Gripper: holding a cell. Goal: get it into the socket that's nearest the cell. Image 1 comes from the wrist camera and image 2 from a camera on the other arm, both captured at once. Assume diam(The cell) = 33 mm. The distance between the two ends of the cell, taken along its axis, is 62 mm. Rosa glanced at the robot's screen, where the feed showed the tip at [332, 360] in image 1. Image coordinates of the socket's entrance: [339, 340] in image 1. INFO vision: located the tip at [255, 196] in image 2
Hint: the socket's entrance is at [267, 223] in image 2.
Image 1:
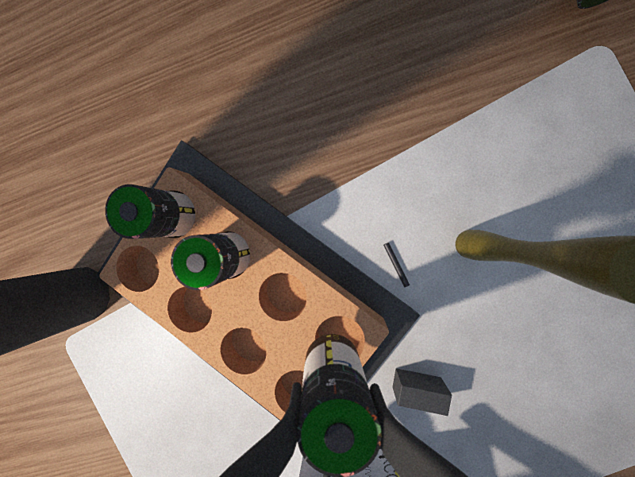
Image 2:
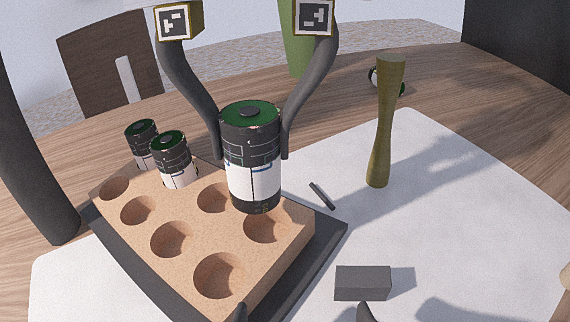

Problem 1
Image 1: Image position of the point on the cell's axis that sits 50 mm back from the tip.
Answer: [337, 416]
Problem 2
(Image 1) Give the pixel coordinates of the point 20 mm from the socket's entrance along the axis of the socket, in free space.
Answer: [338, 353]
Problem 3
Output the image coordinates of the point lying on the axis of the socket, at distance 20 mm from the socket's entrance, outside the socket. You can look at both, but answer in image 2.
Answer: [263, 204]
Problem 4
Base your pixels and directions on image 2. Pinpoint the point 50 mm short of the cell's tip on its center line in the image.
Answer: [250, 130]
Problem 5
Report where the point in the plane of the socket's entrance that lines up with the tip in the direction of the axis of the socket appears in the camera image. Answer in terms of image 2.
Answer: [261, 223]
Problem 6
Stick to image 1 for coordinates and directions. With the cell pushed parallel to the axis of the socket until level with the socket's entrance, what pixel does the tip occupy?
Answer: [334, 340]
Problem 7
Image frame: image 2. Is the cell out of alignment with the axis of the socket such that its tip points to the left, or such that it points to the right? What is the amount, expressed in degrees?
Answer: left, 5°
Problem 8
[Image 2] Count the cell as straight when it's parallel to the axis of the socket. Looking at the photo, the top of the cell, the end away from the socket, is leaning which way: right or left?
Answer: right
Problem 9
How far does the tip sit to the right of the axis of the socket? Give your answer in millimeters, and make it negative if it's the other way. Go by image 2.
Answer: -4
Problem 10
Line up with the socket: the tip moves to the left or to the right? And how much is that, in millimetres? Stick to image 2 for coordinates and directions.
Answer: right, 4 mm
